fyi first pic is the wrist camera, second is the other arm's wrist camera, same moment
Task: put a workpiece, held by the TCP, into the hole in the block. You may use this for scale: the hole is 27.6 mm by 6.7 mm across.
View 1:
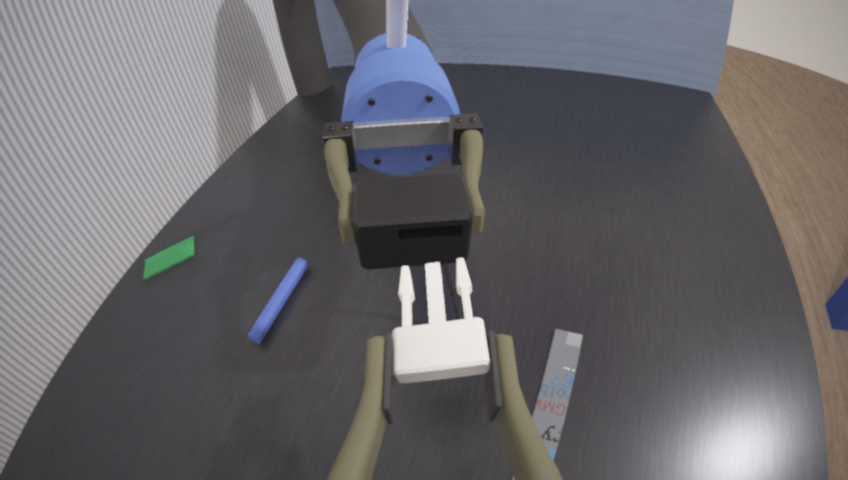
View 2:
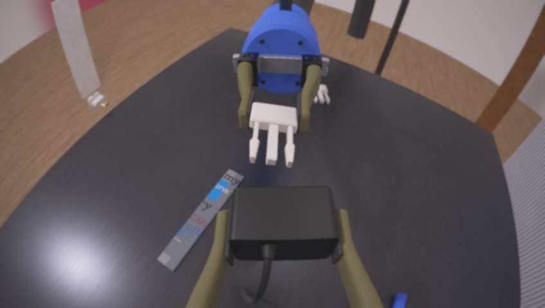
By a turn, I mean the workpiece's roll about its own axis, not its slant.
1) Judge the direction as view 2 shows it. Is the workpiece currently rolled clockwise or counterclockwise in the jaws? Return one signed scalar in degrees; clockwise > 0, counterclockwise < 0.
9
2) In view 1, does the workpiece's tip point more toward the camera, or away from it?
Away
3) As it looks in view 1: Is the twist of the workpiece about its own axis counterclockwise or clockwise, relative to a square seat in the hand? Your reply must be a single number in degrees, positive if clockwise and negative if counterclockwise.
-9
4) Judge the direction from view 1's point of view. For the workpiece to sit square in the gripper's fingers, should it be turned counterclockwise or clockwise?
Clockwise
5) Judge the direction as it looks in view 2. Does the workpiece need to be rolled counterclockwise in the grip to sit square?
Yes
